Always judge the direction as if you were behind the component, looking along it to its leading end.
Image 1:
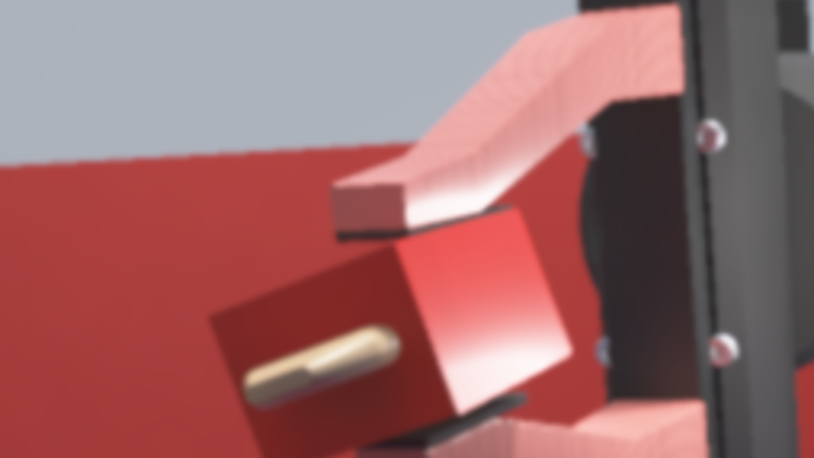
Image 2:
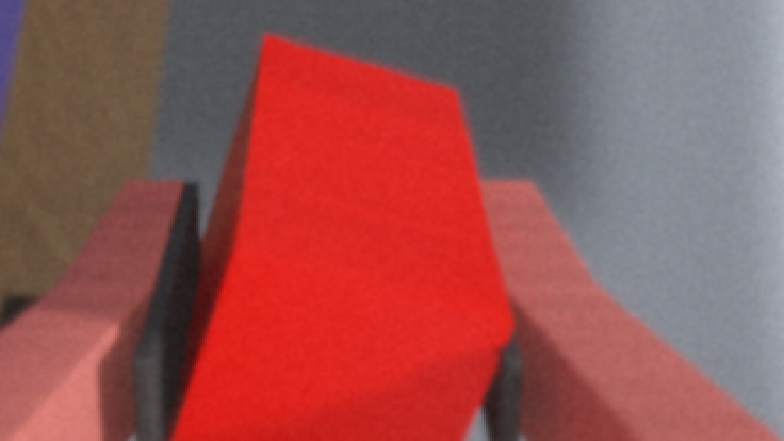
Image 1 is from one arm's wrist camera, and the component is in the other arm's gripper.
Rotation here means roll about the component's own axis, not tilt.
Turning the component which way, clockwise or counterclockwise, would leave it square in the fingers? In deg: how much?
counterclockwise, 17 deg
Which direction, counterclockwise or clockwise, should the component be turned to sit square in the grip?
counterclockwise
